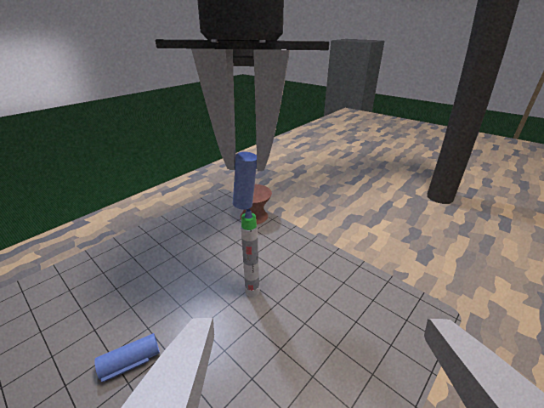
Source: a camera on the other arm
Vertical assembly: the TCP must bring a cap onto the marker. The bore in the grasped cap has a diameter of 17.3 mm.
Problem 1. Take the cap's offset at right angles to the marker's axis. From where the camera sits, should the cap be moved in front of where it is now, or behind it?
in front
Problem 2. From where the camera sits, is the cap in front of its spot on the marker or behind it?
behind
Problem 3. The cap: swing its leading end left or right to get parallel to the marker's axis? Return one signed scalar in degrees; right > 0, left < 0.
+7
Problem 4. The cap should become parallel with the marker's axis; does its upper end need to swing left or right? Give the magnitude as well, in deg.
7° left
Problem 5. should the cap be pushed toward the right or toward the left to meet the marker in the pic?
toward the right
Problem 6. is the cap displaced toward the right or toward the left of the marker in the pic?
toward the left
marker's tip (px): (248, 210)
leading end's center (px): (242, 204)
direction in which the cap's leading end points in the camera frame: [-0.13, 0.83, 0.54]
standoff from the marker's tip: 5.9 mm
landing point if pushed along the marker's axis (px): (242, 209)
